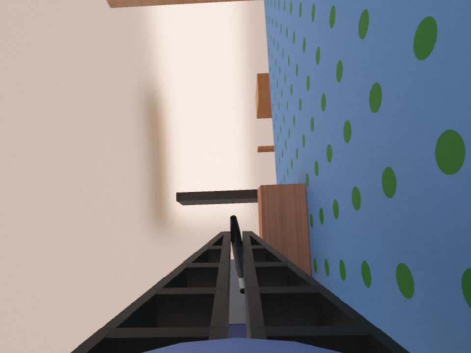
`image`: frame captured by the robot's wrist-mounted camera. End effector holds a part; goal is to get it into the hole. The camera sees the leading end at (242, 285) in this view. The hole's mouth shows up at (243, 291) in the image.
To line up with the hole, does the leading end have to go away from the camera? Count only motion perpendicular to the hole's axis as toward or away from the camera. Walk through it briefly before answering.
Leading end at (242, 285), hole at (243, 291)
Gap along the axis ≈ 11.0 mm
Pushed straight in, it lands at (243, 296)
Its miss has a component of 5.2 px towards the camera
Scale that way ≈ 1.48 px/mm
Offset = 5.2 / 1.48 = 3.5 mm
So: Yes
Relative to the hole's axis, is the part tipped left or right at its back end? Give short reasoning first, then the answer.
Leading end at (242, 285)
50 mm back along its center line: (234, 226)
If it were straight, that would be at (239, 225)
The difference has a component of 5.3 px left
At about 2.04 px/mm, that's 5.3 / 2.04 = 2.6 mm
Its back end leans asin(2.6 / 50) = 3° that way, so its leading end points right
So: Left
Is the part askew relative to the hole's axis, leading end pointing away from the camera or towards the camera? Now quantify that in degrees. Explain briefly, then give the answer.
Leading end at (242, 285)
50 mm back along its center line: (234, 226)
If it were straight, that would be at (239, 225)
The difference has a component of 0.0 px away from the camera
At about 1.49 px/mm, that's 0.0 / 1.49 = 0.0 mm
Its back end leans asin(0.0 / 50) = 0° that way
So: 0 degrees
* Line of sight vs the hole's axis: 33 degrees
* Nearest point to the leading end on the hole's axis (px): (242, 280)
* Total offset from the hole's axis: 3.5 mm
